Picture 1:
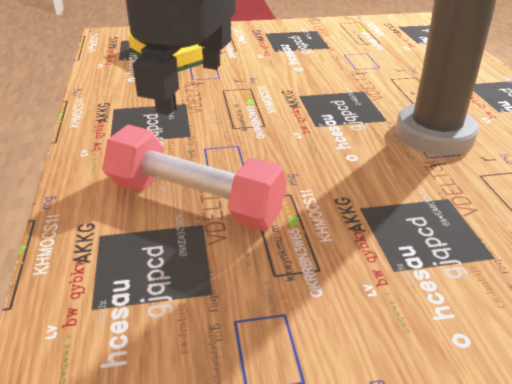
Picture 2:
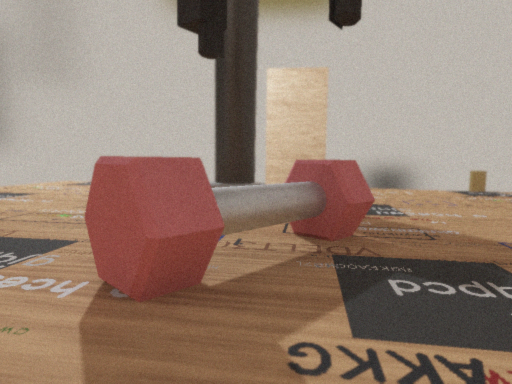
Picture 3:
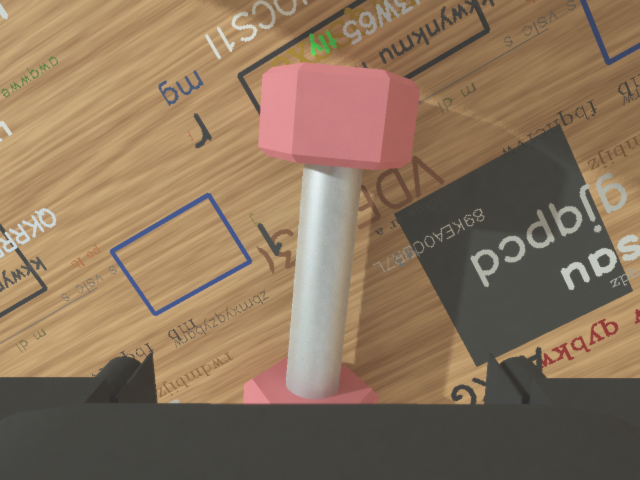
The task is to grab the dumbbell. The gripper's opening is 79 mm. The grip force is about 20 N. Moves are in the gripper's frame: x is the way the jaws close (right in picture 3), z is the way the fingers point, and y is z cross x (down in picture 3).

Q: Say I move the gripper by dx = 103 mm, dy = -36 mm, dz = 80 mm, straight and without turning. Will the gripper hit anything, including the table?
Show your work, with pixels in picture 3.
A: Path of the gripper's tip: (319, 379) to (589, 186)
Height above the table: 116 mm to 36 mm
Nothing is in the way.
Answer: No.

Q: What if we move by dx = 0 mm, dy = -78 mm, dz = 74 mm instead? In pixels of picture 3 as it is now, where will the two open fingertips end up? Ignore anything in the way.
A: (210, 72) and (433, 70)

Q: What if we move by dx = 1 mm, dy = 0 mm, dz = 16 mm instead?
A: (180, 348) and (470, 348)

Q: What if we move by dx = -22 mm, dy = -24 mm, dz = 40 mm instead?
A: (122, 241) and (376, 241)

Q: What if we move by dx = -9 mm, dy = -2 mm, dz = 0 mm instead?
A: (116, 371) and (447, 372)
